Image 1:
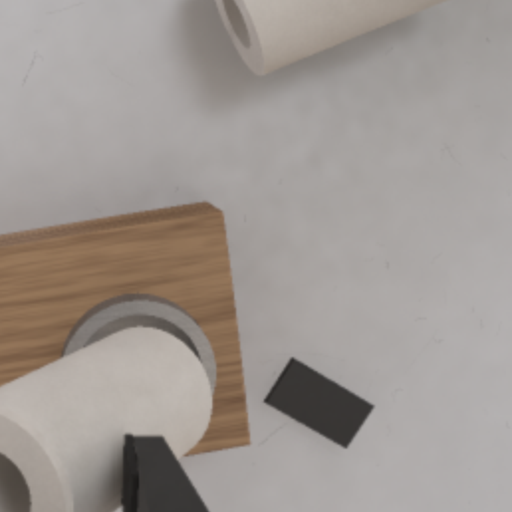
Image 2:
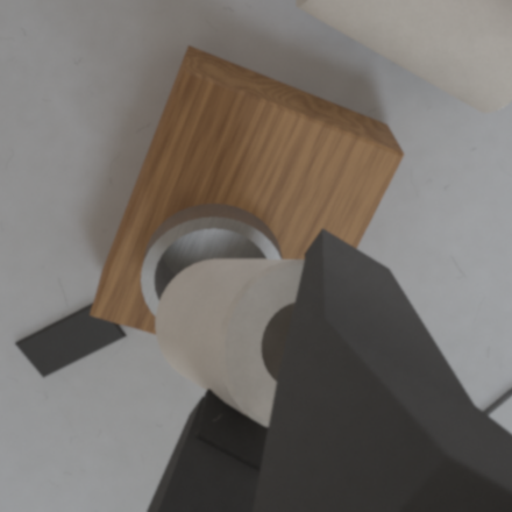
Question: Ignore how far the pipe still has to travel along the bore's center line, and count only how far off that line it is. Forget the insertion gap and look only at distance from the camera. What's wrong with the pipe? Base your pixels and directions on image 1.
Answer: Too close to the camera.

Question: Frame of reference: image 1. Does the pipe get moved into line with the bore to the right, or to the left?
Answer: left

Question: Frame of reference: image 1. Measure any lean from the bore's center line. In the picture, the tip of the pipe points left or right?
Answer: right
